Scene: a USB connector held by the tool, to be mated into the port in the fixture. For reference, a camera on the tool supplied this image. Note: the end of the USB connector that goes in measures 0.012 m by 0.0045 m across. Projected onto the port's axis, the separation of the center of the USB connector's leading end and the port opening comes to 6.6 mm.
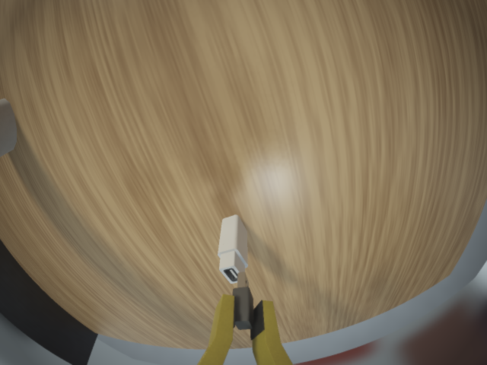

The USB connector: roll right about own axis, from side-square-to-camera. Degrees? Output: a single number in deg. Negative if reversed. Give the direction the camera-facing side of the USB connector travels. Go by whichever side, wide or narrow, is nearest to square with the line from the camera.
-11.7
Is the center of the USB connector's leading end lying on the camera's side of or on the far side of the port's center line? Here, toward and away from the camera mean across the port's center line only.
Camera's side
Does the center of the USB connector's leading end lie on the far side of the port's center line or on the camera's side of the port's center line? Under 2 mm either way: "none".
Camera's side
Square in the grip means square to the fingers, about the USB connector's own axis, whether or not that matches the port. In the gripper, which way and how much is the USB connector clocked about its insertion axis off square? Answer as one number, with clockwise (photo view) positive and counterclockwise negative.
-29.7°
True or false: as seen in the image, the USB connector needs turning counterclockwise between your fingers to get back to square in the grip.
False
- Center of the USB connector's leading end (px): (243, 277)
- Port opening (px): (232, 275)
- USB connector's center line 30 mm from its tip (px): (243, 321)
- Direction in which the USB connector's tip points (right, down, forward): [0.00, -0.45, 0.89]
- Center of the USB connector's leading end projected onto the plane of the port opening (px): (243, 269)
